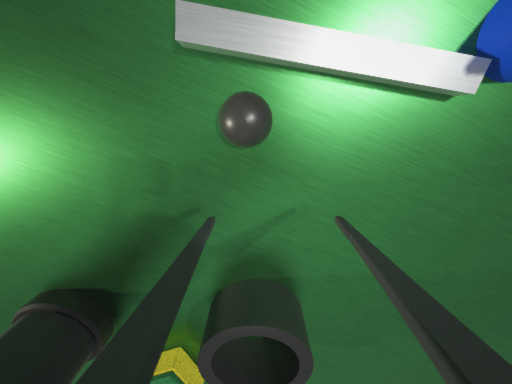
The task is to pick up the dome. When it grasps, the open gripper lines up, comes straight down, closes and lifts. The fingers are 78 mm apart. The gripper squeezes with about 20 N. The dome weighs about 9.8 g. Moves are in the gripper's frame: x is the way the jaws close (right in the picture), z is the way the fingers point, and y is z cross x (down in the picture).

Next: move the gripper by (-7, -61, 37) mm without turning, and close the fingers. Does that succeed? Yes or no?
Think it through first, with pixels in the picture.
Open fingertips: (209, 118) and (318, 117)
Their height above the table: 3 mm
Way in: clear.
The fingers overlap it by 17 mm from their tips.
Width at the pads: 38 mm
Once gripped, the pads press on it about 15° from head-on.
Weight: about 9.8 g
Center of mass: (244, 121), 2 mm horizontally from the middle of where it's gripped
The pads can hold that.
Answer: Yes

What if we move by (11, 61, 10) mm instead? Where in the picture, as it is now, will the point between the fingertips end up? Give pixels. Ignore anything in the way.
(285, 280)

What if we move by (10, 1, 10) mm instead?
(288, 213)

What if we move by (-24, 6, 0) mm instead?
(238, 226)
